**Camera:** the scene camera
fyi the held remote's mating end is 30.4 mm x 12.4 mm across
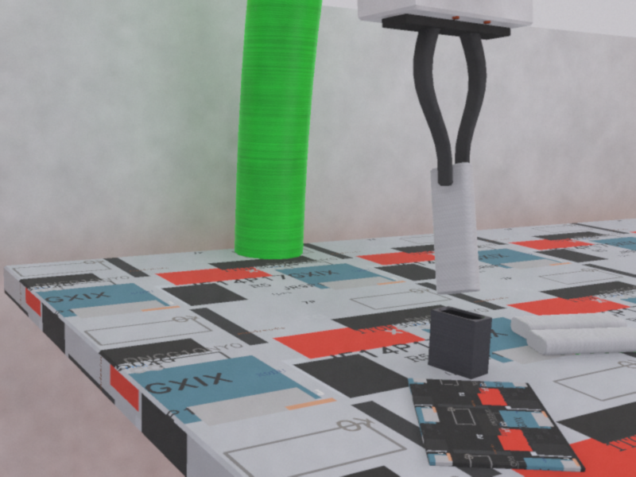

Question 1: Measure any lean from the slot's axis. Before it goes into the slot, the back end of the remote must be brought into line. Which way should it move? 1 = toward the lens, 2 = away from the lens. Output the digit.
1
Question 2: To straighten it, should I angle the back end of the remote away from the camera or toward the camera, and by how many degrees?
Toward the camera, 19 degrees
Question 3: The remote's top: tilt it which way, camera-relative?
Toward the camera.
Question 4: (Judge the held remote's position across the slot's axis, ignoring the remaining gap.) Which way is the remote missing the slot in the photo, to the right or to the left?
It's missing it to the left.
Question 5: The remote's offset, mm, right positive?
-3.0 mm
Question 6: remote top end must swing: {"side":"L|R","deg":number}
{"side":"R","deg":7}
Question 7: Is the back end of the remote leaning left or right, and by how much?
Left, 7°
